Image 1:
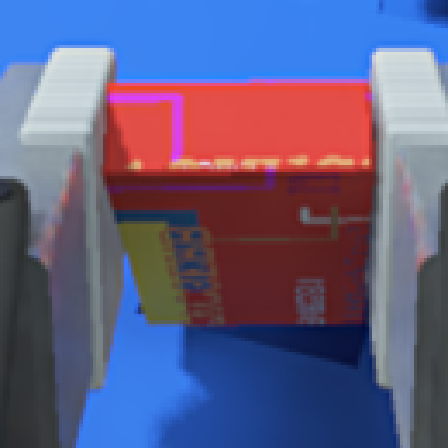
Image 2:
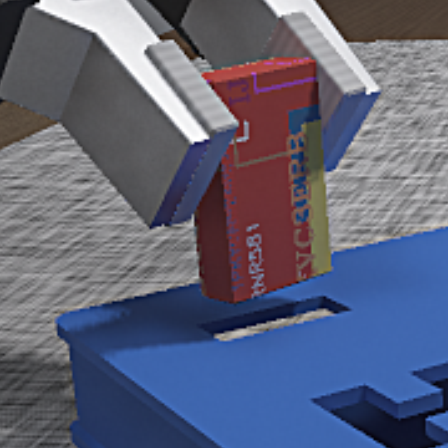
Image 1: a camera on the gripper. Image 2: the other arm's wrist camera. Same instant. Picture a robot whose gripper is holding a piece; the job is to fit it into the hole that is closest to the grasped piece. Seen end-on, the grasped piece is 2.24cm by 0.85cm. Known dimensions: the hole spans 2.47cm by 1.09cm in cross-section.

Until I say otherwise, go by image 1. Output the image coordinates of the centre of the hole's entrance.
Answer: (260, 294)
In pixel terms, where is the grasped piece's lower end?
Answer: (255, 287)
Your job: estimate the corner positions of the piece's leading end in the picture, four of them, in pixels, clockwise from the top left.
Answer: (150, 251), (361, 247), (363, 323), (147, 327)
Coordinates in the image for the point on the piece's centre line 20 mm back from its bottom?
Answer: (247, 209)
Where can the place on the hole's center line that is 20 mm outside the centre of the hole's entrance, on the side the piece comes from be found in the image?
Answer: (254, 220)
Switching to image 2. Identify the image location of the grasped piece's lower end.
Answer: (267, 284)
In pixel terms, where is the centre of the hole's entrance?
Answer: (274, 317)
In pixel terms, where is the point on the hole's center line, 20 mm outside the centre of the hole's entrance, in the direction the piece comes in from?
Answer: (264, 204)
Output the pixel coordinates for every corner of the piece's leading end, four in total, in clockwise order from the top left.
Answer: (201, 296), (298, 265), (332, 272), (234, 305)
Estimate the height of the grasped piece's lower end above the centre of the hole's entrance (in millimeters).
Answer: 5.6
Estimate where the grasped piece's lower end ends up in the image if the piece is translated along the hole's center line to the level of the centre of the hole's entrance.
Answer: (270, 315)
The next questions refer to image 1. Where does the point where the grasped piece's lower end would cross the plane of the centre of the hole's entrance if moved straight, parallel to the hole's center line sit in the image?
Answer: (257, 306)
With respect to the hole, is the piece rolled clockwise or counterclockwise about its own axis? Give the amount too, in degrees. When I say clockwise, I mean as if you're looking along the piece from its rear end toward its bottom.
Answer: 15.6° counterclockwise
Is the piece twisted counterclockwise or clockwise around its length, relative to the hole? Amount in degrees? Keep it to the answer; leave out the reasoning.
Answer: 15.6° counterclockwise
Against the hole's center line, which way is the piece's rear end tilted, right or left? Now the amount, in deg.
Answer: 0.6° left
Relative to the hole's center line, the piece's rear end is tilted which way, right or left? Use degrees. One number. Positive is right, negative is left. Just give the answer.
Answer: -0.6
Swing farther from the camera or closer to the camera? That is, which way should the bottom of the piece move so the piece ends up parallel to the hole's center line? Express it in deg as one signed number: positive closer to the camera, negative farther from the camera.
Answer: 0.0
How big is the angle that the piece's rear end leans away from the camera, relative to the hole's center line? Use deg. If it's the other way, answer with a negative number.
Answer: 0.0
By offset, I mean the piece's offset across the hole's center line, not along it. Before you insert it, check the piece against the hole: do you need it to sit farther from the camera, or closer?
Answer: Farther
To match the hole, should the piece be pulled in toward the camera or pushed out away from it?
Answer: Pushed out
